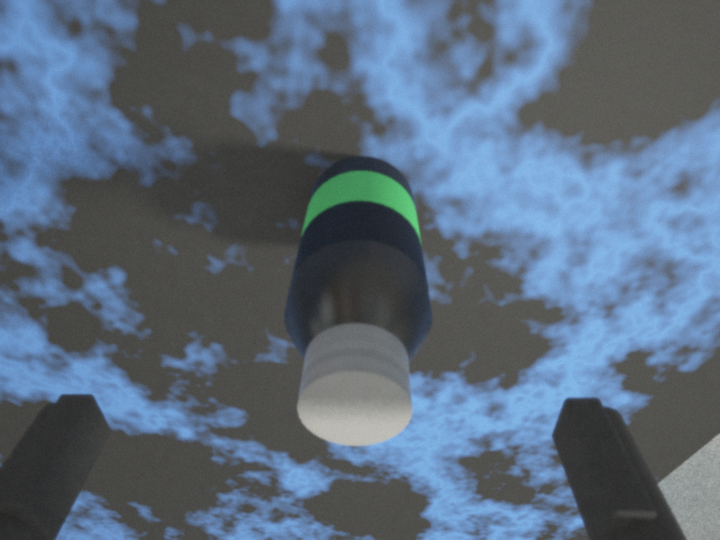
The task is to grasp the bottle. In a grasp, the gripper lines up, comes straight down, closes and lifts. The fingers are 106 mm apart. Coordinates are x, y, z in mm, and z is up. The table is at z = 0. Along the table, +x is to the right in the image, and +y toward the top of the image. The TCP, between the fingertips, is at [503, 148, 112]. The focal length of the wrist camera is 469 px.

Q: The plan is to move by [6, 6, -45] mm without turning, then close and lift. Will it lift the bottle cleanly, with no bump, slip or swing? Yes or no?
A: Yes

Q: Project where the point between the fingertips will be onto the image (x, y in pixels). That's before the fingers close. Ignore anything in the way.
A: [356, 281]

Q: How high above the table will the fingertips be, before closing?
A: 68 mm
